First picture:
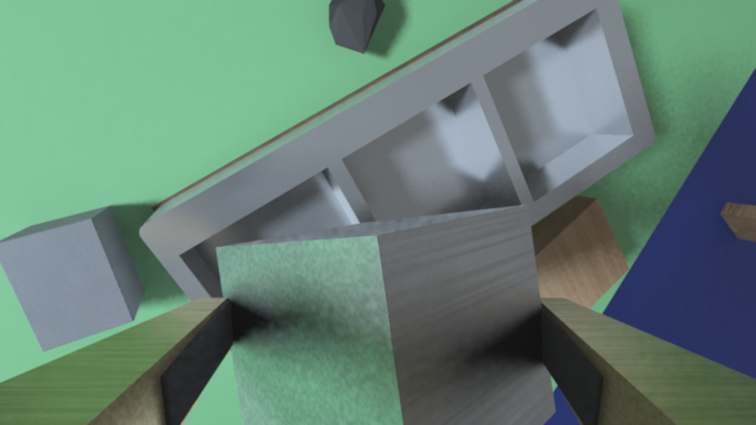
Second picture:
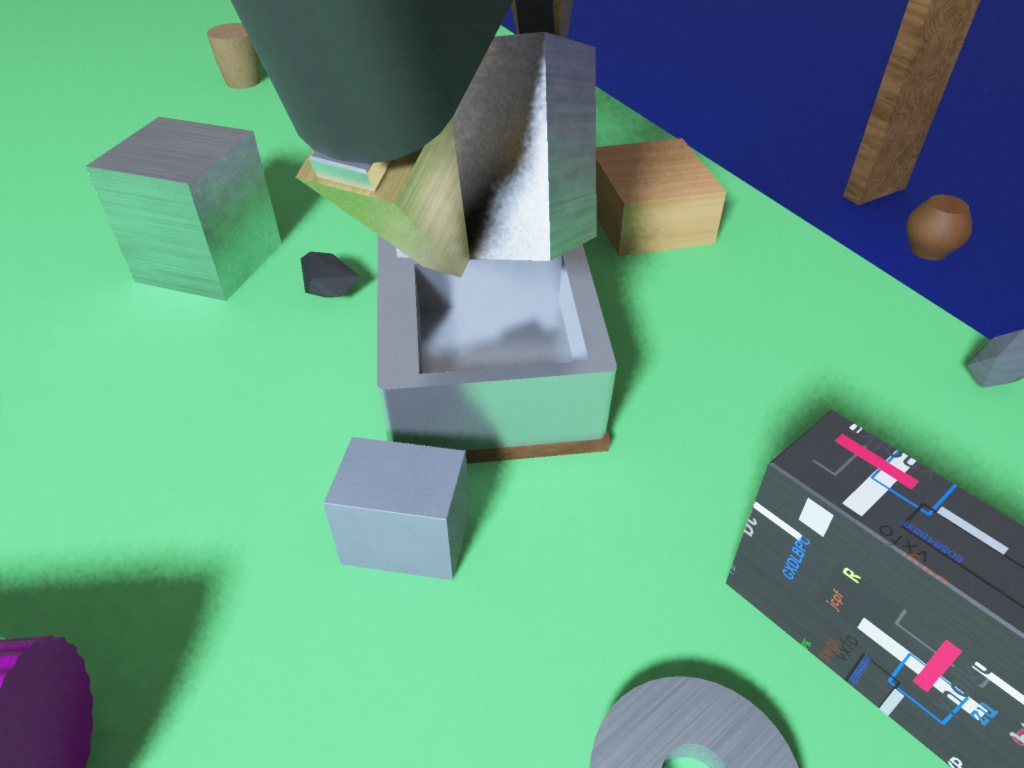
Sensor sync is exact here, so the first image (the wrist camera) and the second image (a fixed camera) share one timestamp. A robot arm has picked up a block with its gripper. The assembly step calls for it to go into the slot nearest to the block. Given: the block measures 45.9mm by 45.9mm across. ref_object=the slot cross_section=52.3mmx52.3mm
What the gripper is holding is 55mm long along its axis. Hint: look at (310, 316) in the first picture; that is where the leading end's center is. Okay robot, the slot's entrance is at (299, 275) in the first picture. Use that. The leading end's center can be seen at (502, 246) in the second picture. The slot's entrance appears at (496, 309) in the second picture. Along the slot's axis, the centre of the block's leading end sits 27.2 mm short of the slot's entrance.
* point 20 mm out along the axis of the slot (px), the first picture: (309, 298)
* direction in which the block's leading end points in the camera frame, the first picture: [-0.69, 0.08, 0.72]
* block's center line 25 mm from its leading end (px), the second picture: (498, 159)
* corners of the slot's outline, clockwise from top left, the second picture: (414, 263), (562, 254), (589, 360), (419, 373)
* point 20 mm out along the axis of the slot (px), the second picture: (495, 261)
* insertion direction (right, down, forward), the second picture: [-0.01, 0.66, 0.75]
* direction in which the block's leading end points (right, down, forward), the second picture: [0.04, 0.95, 0.32]
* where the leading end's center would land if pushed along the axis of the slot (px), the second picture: (502, 312)
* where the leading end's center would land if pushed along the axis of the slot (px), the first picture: (297, 282)
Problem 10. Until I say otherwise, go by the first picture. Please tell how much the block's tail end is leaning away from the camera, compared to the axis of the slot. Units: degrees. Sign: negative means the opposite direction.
-5
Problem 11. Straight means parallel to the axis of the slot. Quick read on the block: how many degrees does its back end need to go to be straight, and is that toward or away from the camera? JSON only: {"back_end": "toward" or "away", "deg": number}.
{"back_end": "away", "deg": 5}
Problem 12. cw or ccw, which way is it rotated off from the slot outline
cw
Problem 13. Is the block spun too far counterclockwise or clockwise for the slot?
Clockwise
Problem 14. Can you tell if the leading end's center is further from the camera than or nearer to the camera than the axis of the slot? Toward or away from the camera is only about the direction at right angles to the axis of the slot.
further
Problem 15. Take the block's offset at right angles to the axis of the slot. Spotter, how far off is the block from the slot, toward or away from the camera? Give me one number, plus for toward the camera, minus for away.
-2.1 mm
